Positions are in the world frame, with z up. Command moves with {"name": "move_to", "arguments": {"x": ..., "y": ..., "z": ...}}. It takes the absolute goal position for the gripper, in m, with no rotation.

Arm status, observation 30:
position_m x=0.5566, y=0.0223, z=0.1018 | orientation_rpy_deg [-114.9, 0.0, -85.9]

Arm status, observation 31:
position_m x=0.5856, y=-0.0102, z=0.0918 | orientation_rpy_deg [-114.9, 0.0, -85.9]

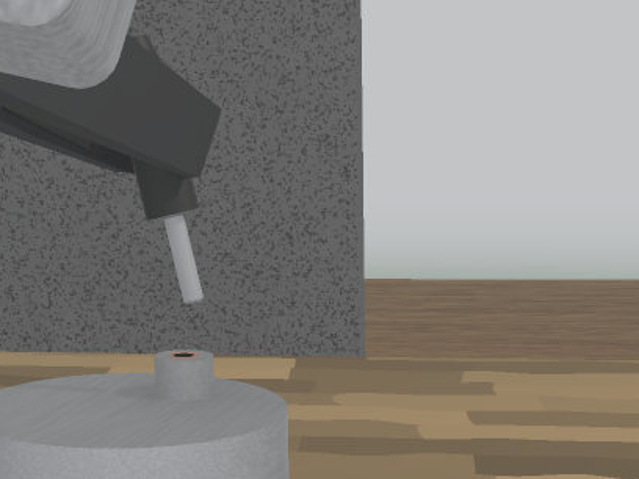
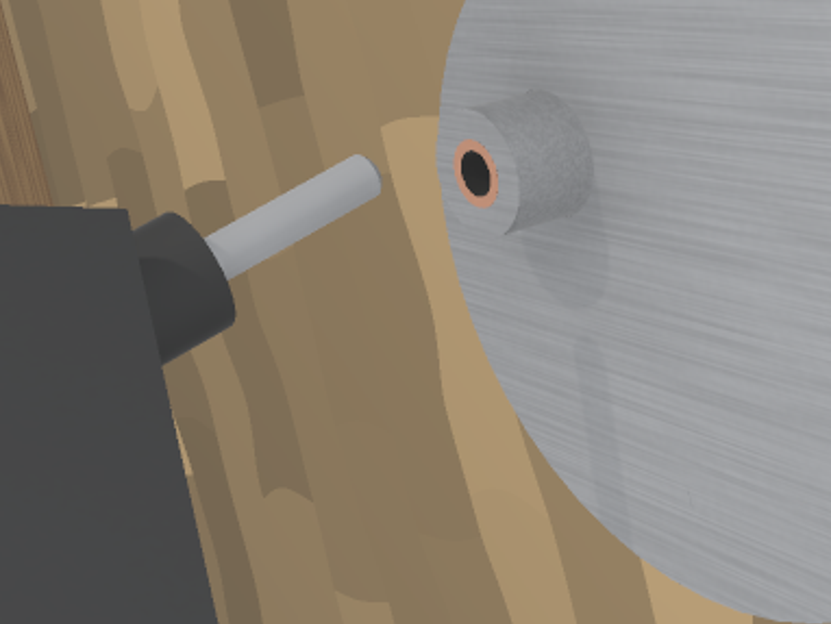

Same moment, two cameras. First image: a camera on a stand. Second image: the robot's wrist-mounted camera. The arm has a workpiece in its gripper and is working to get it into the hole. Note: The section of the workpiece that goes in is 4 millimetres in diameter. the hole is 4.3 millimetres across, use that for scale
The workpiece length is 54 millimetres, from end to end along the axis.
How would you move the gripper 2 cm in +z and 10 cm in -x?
{"name": "move_to", "arguments": {"x": 0.4856, "y": -0.0102, "z": 0.1118}}
